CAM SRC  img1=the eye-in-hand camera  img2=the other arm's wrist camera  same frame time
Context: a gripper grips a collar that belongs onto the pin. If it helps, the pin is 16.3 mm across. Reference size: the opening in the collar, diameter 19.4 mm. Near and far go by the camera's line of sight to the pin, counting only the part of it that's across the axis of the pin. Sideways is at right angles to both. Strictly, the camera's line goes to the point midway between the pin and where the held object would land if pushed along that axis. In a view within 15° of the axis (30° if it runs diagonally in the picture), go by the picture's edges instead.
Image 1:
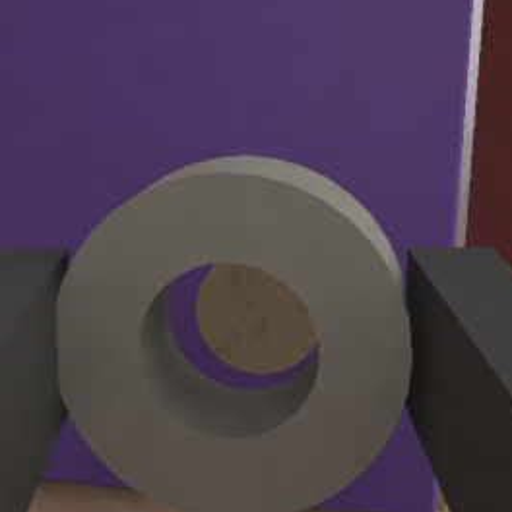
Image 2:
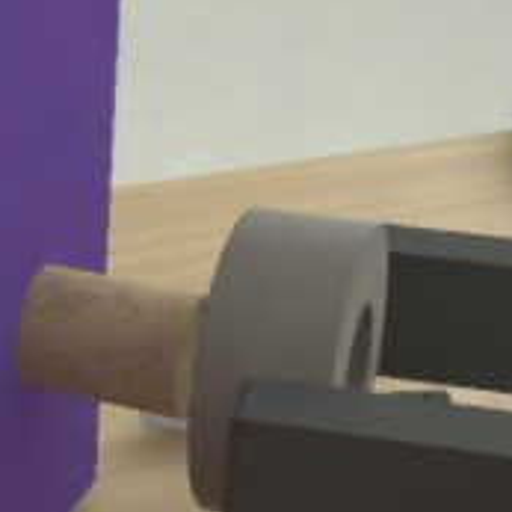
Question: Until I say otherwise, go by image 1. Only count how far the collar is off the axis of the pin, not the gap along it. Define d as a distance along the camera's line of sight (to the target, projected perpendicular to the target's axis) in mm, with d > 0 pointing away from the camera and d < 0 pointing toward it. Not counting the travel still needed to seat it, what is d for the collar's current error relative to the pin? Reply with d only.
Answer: -0.9
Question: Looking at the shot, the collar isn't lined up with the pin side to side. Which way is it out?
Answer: Left
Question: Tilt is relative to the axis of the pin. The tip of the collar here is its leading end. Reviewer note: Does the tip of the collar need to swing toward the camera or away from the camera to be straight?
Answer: The tip needs to swing 2° toward the camera.
